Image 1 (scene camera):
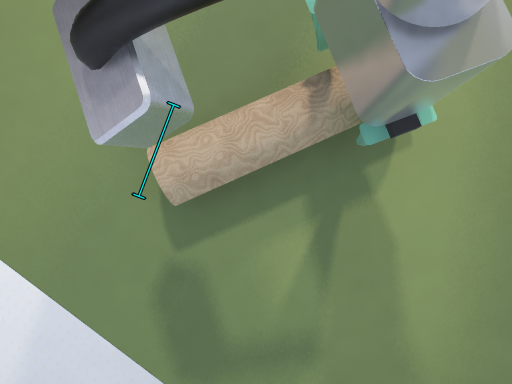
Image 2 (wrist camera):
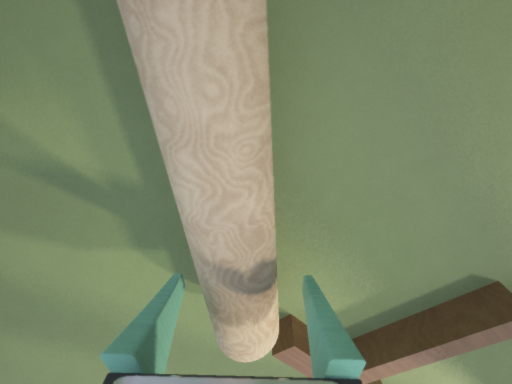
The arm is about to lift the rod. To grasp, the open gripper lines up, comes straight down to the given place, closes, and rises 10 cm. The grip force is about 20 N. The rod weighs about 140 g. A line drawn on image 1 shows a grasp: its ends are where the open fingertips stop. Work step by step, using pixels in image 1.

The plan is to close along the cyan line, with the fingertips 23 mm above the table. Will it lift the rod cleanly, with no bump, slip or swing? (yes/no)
Open fingertips: (138, 196) and (173, 104)
Way in: clear.
The fingers overlap it by 18 mm from their tips.
They meet a corner or a slope.
That's too steep for friction to hold.
Answer: no
